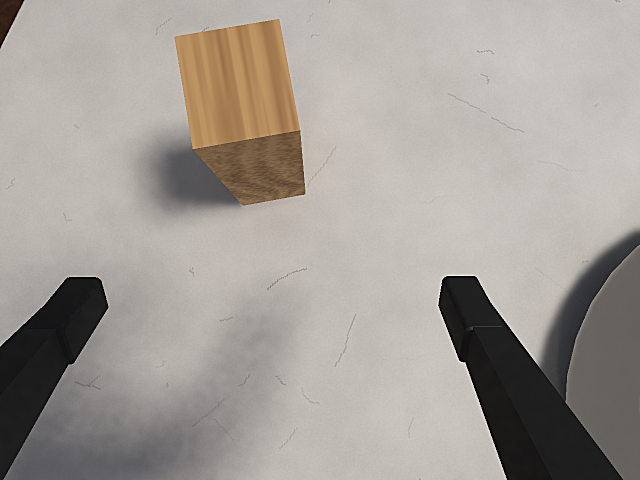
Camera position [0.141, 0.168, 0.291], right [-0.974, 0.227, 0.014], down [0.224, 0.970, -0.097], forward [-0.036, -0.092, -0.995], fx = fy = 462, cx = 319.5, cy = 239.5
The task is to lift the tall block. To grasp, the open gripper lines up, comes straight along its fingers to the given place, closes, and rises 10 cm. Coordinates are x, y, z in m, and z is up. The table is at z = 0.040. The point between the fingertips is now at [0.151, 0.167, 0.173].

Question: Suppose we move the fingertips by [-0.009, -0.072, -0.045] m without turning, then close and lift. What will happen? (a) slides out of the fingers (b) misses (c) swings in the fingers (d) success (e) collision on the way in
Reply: d

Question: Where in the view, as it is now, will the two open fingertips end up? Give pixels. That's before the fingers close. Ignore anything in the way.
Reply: [149, 91] and [380, 92]

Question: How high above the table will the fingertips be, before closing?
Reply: 0.088 m

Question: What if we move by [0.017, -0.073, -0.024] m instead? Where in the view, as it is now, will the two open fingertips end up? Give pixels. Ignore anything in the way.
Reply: [44, 76] and [309, 77]

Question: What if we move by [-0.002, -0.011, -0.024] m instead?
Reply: [141, 255] and [416, 255]
